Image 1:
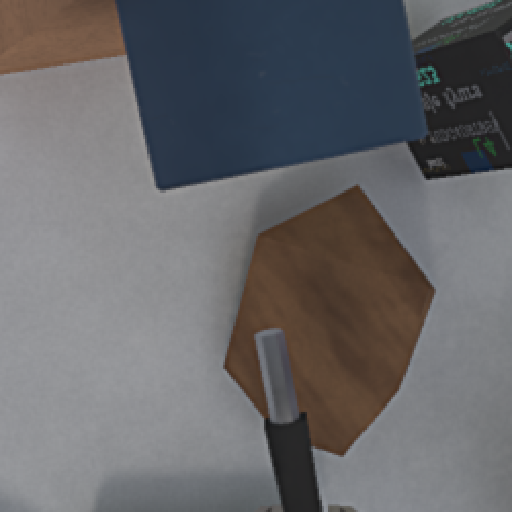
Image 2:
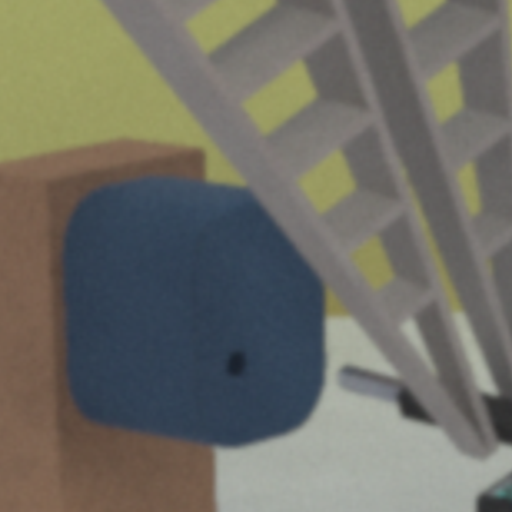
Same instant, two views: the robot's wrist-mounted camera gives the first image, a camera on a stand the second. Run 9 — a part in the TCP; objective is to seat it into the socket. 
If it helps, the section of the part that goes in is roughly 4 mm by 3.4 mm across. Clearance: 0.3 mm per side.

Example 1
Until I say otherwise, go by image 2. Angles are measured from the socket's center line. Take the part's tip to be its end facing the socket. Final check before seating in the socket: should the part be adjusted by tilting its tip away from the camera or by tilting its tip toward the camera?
It should be adjusted by tilting its tip 3° away from the camera.
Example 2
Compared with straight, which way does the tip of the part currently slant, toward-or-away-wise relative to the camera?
Toward the camera
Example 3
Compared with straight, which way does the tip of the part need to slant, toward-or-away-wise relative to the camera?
Away from the camera
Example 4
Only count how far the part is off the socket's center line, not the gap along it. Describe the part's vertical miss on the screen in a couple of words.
Too far up
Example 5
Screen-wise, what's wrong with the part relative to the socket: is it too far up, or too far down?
It's too far up on the screen.
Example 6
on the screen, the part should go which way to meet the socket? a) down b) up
a
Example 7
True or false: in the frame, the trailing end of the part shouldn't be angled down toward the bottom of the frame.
True
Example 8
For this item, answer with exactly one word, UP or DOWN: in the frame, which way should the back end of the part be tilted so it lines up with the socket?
UP
